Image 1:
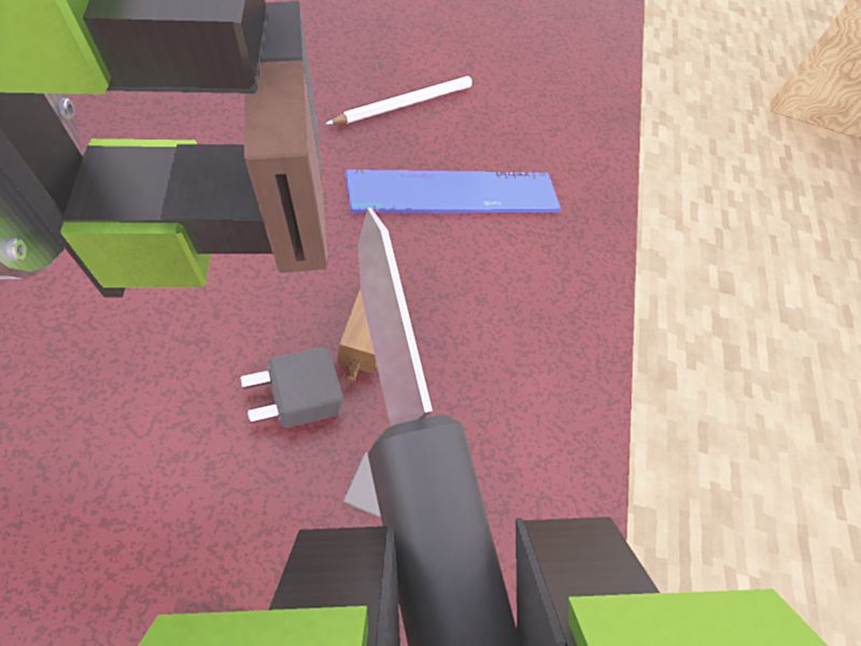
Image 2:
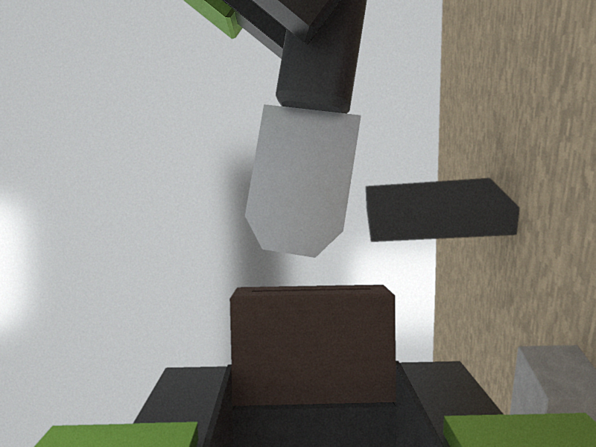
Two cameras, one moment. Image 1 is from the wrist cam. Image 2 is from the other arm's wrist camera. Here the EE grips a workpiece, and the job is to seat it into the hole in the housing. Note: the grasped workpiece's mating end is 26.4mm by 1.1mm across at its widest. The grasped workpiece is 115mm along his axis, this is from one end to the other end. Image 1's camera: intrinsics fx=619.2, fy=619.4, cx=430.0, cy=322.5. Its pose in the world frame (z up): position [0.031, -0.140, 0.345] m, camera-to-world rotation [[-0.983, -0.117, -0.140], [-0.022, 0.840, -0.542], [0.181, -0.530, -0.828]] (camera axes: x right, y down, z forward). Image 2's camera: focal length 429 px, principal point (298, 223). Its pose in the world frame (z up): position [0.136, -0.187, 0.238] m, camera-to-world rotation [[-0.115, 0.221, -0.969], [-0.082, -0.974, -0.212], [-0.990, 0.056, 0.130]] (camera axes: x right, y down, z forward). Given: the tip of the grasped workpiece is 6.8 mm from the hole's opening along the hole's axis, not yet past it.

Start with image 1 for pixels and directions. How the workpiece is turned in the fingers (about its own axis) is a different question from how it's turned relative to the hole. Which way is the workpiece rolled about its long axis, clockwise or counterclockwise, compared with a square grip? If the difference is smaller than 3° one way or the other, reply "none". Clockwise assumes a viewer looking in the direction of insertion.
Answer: Clockwise

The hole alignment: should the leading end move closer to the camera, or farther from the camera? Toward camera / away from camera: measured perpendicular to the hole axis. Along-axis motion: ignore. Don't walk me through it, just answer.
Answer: Farther

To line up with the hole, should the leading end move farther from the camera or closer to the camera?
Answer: Farther

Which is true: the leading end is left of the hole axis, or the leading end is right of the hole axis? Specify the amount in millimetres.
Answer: Right, 14 mm

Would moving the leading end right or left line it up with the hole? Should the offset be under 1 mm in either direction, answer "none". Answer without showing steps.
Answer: Left

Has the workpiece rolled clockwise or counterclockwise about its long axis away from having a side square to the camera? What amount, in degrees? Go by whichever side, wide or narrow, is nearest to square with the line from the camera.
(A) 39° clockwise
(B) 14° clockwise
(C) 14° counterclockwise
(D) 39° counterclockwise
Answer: B

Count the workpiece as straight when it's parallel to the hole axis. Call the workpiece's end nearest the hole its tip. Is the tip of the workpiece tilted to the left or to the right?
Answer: The tip is tilted to the left.

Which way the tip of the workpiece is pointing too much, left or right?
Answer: It points too much to the left.

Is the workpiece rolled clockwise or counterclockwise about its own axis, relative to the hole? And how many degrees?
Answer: Clockwise, 9°

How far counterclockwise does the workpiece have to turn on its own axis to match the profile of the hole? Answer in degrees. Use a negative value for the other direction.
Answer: +9

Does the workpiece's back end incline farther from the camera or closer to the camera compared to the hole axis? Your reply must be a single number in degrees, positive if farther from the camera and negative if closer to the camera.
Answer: +10

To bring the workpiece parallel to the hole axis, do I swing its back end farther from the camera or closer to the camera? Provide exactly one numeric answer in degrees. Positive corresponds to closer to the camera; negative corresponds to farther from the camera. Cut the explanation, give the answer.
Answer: +10

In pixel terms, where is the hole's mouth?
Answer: (291, 221)

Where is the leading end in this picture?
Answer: (363, 227)

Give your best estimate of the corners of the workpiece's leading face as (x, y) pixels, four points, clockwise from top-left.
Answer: (367, 208), (370, 207), (360, 244), (357, 244)

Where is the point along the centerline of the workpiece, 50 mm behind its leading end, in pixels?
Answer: (426, 495)

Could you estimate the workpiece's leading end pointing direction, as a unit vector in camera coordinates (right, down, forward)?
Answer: [-0.24, -0.93, 0.29]

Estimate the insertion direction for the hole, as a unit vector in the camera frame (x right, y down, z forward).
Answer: [-0.14, -0.87, 0.47]

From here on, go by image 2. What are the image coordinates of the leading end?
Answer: (288, 253)

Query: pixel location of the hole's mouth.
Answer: (311, 289)

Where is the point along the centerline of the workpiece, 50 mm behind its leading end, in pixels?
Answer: (318, 70)

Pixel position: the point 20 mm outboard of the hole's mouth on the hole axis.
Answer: (310, 203)

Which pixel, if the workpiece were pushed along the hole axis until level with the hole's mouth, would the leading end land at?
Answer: (289, 279)

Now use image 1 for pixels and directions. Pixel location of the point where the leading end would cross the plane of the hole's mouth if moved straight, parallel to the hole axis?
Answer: (360, 199)

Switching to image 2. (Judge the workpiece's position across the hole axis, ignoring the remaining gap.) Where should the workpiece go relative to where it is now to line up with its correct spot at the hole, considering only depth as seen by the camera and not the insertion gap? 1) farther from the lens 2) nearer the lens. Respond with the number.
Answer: 2

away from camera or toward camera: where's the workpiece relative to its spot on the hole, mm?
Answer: away from camera, 14 mm

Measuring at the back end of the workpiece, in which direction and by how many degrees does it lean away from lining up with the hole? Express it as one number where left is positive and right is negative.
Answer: -10°

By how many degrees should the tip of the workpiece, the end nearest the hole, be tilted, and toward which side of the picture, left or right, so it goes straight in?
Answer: 10° to the right
